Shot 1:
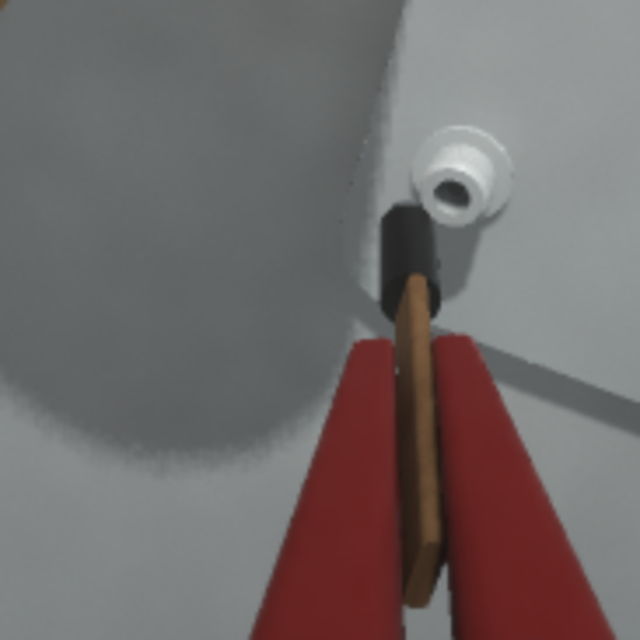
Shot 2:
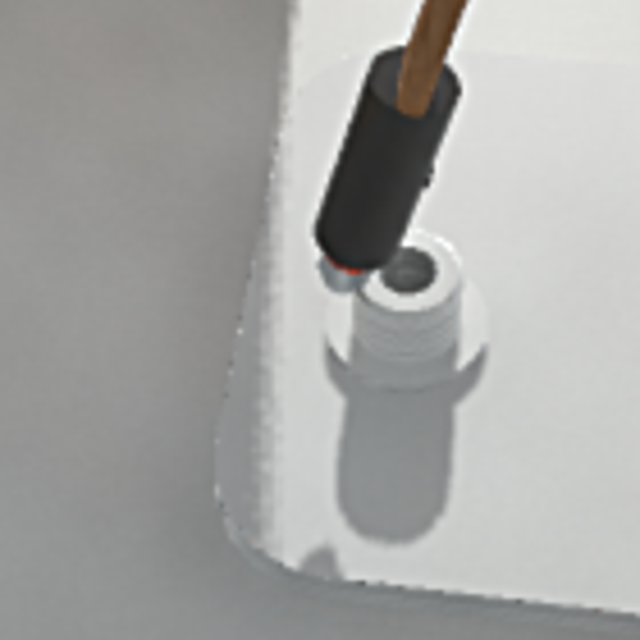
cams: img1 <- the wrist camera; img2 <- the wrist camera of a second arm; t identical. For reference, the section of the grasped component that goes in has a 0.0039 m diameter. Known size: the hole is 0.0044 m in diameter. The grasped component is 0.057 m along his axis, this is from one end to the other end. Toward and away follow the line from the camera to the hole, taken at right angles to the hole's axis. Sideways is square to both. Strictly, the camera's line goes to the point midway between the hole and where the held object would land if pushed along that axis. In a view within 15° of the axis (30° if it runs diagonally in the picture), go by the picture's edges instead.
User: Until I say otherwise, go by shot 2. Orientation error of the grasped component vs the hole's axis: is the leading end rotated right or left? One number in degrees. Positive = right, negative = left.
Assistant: -15
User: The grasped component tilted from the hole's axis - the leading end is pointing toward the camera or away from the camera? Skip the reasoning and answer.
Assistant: toward
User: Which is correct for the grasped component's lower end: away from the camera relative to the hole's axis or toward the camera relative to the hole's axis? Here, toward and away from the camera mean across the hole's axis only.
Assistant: toward
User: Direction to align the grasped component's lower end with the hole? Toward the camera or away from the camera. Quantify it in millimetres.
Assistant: 2.0 mm away
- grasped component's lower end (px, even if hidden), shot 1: (405, 208)
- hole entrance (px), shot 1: (451, 197)
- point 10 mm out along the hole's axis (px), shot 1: (433, 237)
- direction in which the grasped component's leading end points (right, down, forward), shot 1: [-0.01, -0.38, 0.92]
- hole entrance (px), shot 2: (407, 270)
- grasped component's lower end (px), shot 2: (339, 281)
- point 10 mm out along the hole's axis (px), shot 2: (408, 180)
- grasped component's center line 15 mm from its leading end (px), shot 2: (393, 138)
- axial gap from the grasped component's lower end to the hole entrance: 1.5 mm
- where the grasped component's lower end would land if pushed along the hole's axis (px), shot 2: (340, 293)
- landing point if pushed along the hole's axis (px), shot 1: (408, 203)
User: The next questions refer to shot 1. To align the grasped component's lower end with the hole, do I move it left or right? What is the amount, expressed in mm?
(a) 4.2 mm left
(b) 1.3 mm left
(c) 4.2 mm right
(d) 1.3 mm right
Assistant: c
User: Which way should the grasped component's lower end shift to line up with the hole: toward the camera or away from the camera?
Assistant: toward
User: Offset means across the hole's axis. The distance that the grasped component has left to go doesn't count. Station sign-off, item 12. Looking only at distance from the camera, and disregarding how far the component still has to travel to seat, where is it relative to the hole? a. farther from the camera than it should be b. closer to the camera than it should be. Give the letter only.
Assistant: a
